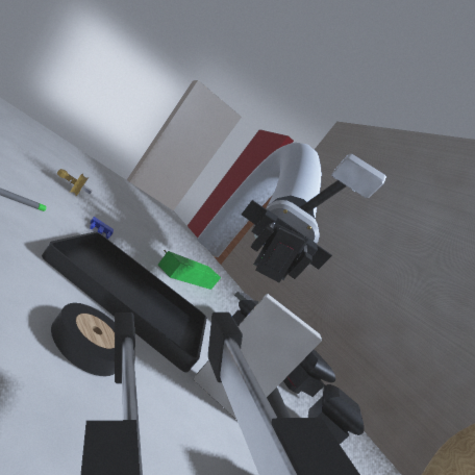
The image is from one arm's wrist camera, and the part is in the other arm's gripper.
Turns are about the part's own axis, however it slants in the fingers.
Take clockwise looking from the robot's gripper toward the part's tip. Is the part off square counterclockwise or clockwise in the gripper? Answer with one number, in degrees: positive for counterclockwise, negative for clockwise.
-10
